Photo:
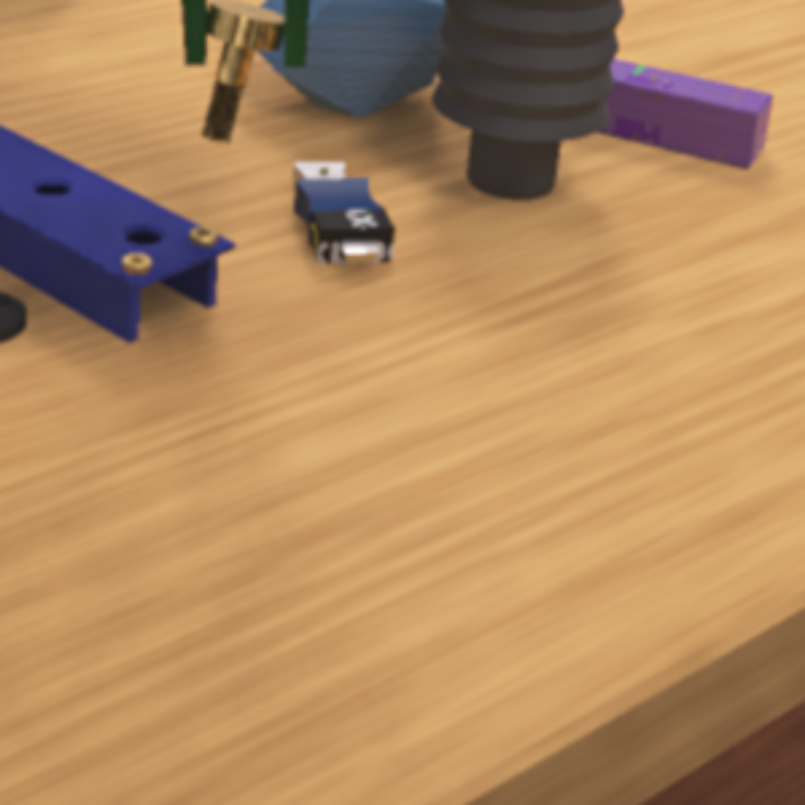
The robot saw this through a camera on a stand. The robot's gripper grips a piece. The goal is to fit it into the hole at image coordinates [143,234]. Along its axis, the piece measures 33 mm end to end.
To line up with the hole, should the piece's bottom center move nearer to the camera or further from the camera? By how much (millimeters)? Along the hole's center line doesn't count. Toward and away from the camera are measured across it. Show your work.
Bottom at (215, 139), hole at (143, 234)
Gap along the axis ≈ 18.7 mm
Pushed straight in, it lands at (211, 207)
Its miss has a component of 29.3 px further from the camera
Scale that way ≈ 1.83 px/mm
Offset = 29.3 / 1.83 = 16.0 mm
Answer: nearer, 16.0 mm
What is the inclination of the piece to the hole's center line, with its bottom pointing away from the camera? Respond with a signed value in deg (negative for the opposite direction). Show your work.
If it were straight, the piece would be seen about 66° from end-on
It's seen about 76° from end-on
Its top leans 76 - 66 = 10° further from the camera, so its bottom points nearer to the camera
Answer: -10
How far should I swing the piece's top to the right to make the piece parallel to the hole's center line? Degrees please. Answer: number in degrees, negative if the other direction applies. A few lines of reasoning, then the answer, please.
Bottom at (215, 139)
30 mm back along its center line: (245, 22)
If it were straight, that would be at (220, 24)
The difference has a component of 25.3 px to the right
At about 4.16 px/mm, that's 25.3 / 4.16 = 6.1 mm
Its top leans asin(6.1 / 30) = 12° that way, so its bottom points to the left
Answer: -12
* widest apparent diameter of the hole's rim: 37 px
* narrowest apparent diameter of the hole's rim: 17 px
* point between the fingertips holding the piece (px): (245, 59)
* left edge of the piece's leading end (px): (200, 135)
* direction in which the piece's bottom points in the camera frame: [-0.24, 0.94, 0.23]
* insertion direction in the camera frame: [-0.04, 0.92, 0.38]
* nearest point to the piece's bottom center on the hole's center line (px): (145, 163)
